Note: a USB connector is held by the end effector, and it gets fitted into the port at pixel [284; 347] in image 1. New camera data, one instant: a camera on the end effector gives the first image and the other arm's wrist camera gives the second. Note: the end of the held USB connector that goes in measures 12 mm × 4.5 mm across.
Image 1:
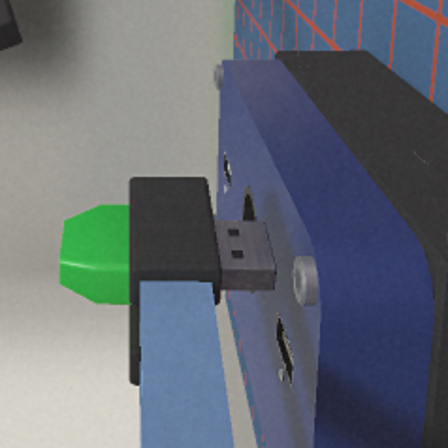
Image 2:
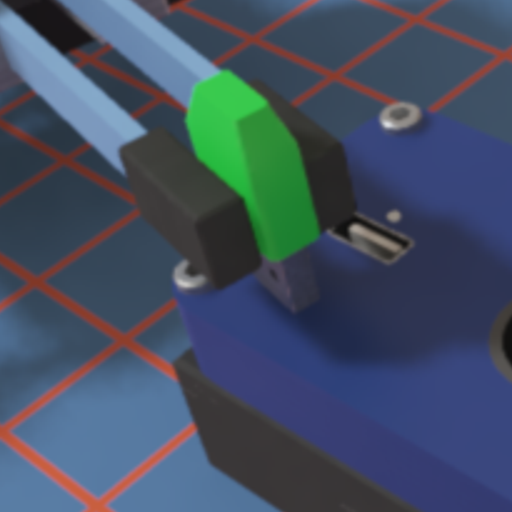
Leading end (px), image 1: [269, 254]
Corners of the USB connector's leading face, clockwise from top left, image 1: [265, 220], [277, 269], [274, 292], [263, 241]
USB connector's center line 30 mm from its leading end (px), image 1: [85, 251]
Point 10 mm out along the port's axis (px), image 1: [224, 347]
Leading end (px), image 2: [285, 286]
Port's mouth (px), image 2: [370, 237]
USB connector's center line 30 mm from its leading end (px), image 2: [236, 118]
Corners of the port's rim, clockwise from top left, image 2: [328, 231], [351, 212], [412, 243], [389, 262]
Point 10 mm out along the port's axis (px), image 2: [359, 186]
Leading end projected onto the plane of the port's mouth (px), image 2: [289, 302]
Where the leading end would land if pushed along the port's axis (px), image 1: [289, 255]

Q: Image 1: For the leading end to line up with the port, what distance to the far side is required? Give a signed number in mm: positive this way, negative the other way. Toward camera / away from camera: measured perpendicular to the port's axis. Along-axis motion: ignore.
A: 9

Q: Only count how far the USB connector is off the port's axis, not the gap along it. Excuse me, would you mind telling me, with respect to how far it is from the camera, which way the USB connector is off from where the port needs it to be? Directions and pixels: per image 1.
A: Too near the camera

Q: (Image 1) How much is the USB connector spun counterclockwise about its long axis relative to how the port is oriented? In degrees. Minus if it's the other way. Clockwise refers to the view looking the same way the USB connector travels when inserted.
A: -12

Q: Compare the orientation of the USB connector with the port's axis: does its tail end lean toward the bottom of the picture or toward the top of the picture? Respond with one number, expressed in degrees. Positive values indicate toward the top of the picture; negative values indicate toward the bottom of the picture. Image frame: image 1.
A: 1
